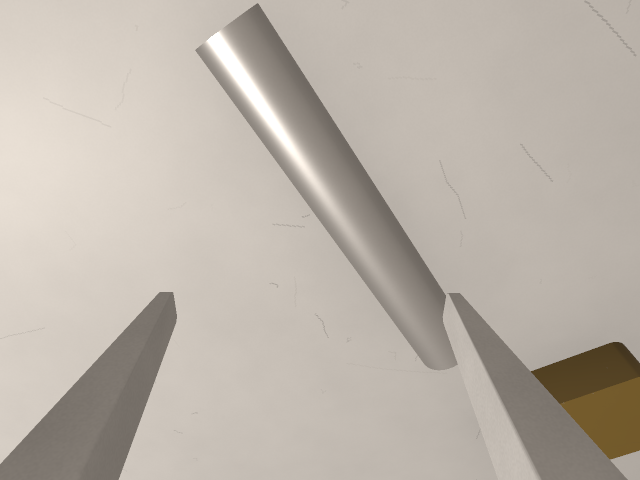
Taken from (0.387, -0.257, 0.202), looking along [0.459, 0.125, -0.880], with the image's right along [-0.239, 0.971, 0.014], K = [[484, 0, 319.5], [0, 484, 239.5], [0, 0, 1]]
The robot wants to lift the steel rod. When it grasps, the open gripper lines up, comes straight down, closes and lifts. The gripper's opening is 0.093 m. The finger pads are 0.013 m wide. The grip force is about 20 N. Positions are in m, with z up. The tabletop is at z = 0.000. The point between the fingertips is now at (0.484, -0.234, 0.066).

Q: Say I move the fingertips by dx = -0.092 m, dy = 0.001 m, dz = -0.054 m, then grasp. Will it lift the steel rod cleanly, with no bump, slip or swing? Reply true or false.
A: false

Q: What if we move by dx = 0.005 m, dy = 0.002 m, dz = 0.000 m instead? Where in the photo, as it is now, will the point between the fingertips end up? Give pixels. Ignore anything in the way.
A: (312, 316)

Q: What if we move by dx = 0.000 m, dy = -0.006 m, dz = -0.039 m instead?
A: (296, 246)

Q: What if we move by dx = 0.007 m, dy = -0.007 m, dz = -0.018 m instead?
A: (289, 288)

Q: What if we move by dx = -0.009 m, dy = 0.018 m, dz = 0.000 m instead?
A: (368, 295)

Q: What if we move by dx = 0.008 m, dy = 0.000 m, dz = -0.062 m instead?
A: (307, 239)

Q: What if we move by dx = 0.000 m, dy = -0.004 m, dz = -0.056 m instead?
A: (301, 228)

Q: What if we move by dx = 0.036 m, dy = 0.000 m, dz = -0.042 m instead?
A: (292, 313)
